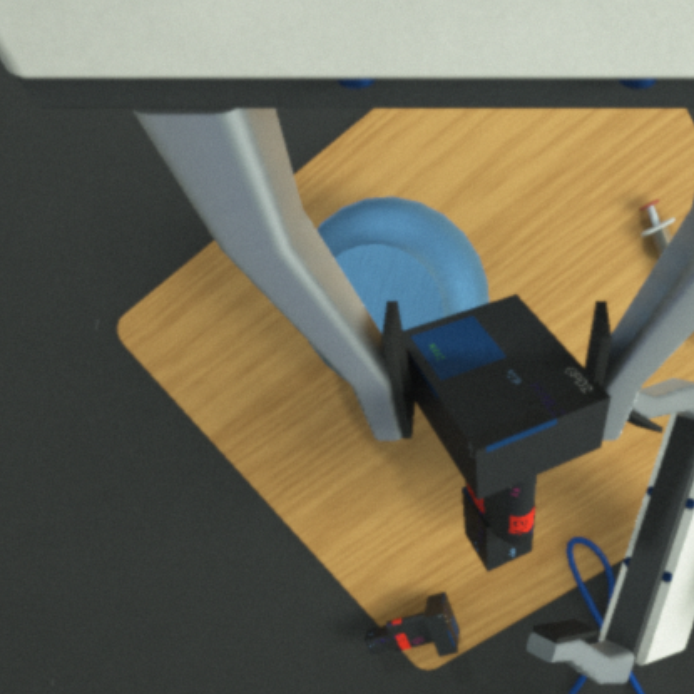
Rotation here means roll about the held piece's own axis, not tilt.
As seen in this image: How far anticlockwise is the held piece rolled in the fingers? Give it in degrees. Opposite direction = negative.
28

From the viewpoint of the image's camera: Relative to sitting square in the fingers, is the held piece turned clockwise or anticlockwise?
anticlockwise
